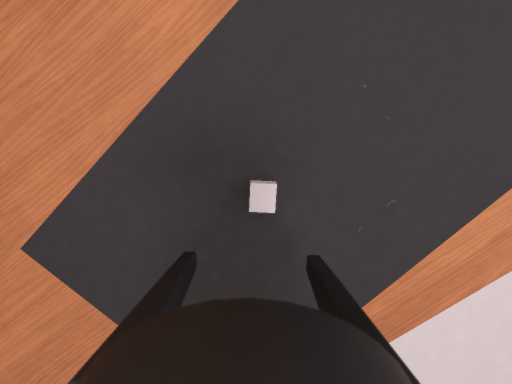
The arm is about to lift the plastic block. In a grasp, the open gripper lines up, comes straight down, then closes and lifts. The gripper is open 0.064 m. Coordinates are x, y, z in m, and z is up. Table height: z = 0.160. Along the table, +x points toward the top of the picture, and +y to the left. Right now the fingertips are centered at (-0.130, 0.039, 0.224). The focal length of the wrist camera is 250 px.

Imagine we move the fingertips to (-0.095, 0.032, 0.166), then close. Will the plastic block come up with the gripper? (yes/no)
yes

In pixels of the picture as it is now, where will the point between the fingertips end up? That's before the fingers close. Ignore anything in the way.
(261, 184)

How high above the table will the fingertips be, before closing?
0.006 m

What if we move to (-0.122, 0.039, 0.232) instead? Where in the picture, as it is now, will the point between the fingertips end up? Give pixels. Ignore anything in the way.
(251, 255)

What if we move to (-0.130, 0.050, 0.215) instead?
(234, 254)
